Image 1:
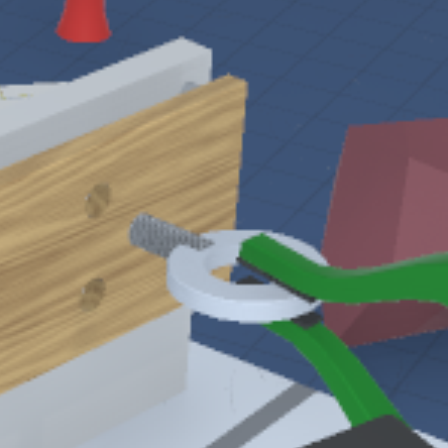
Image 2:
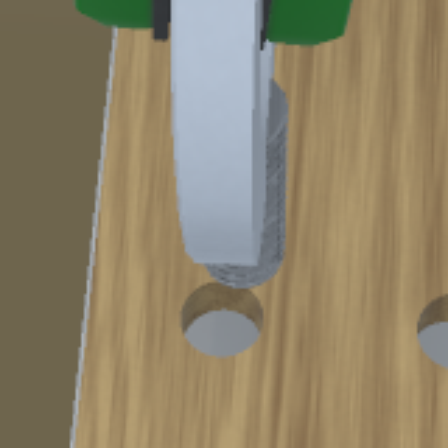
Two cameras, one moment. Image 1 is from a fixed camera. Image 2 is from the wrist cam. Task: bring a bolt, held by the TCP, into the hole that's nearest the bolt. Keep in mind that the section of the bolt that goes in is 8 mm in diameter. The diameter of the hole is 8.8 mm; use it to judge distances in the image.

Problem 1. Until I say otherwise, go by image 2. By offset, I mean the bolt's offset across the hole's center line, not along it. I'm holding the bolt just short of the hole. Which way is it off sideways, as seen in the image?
Right.
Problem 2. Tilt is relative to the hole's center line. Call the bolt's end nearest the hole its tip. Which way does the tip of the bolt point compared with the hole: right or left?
Right
